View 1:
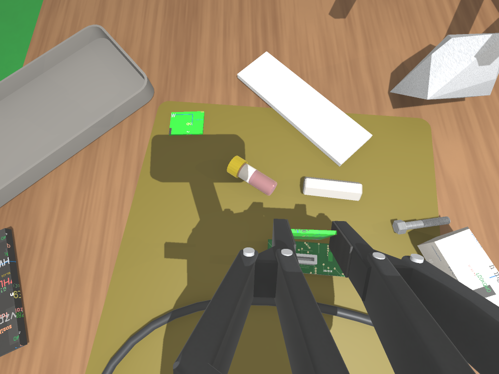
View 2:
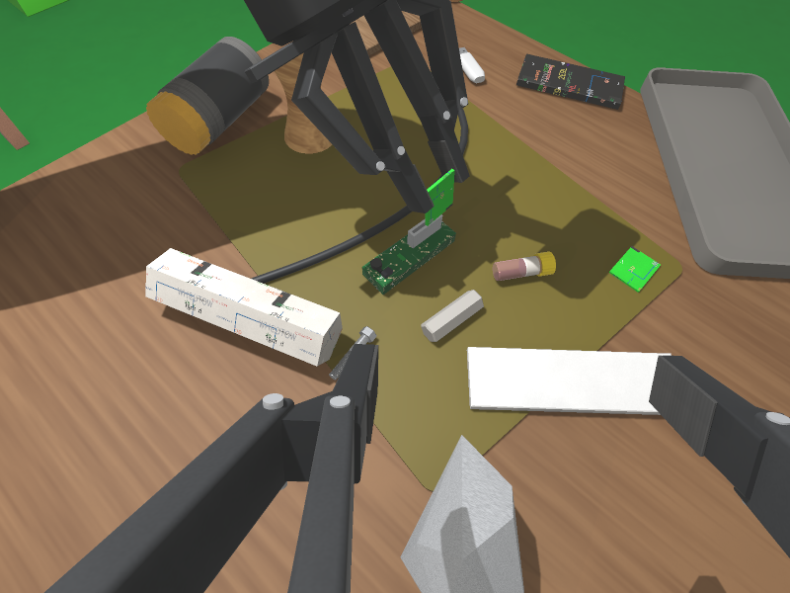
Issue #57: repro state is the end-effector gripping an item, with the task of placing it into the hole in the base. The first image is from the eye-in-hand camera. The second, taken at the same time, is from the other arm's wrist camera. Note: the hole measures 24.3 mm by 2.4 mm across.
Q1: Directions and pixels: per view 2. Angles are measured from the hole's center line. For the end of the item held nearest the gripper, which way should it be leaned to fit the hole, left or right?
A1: right
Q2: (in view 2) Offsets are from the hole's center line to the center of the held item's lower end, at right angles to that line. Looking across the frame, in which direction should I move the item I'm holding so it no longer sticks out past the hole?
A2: To the left.
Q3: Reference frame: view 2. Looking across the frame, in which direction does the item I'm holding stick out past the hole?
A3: To the right.
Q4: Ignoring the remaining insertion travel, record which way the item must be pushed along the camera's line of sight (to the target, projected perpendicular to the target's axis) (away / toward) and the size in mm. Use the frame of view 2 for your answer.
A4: Away, 7.6 mm
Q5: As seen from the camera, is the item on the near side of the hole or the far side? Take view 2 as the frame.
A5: near
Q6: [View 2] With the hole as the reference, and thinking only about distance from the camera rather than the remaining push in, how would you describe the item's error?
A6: Closer to the camera than the target
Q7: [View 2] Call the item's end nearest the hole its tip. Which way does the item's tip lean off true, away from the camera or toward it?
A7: Away
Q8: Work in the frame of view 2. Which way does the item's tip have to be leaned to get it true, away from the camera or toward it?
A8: Toward
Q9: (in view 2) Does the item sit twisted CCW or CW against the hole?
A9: It sits twisted 3° CCW.
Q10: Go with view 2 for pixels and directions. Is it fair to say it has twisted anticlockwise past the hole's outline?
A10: Yes
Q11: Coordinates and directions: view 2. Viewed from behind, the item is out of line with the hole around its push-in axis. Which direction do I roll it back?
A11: Clockwise
